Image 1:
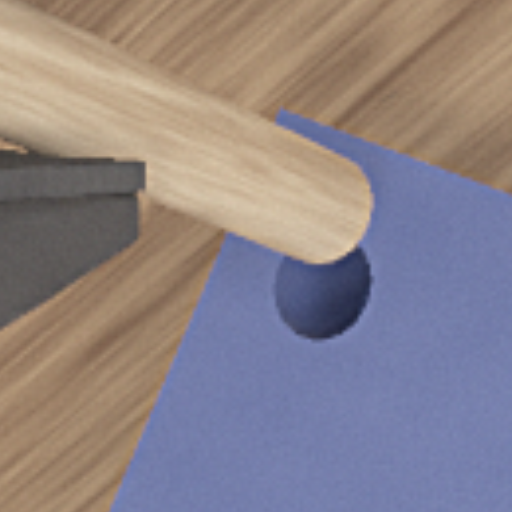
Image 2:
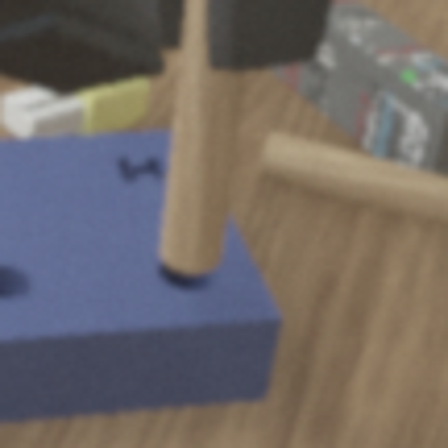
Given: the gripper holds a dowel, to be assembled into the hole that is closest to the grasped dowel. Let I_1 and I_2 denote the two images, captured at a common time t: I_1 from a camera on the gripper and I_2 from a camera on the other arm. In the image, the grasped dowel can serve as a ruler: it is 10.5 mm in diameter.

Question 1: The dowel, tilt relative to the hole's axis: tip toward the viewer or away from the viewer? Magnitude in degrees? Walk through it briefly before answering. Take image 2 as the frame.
Tip at [191, 255]
30 mm back along its center line: [211, 99]
If it were straight, that would be at [211, 99]
The difference has a component of 0.0 px away from the viewer
At about 2.95 px/mm, that's 0.0 / 2.95 = 0.0 mm
Its tail end leans asin(0.0 / 30) = 0° that way
Answer: 0°
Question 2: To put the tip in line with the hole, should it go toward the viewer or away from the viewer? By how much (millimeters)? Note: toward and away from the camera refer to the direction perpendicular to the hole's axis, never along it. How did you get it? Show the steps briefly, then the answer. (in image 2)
Image 2: tip at [191, 255], hole at [188, 272]
Image 1: tip at [322, 208], hole at [321, 285]
Let g be the gap along the axis, d the offset away from image 2's camera, and s the offset to the right in image 2
s ≈ 0.0 mm
In image 2 it looks 3.0 mm out along the axis: 0.82 g + 0.58 d = 3.0
In image 1 it looks -6.7 mm across the axis (down is positive): 0.93 d - 0.37 s = -6.7
Solving: g = 8.8 mm, d = -7.2 mm
Answer: away, 7.2 mm
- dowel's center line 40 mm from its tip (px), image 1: [62, 92]
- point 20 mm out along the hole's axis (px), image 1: [208, 240]
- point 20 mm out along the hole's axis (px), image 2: [201, 176]
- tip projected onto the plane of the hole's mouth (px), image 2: [185, 296]
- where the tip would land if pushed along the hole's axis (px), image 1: [368, 229]
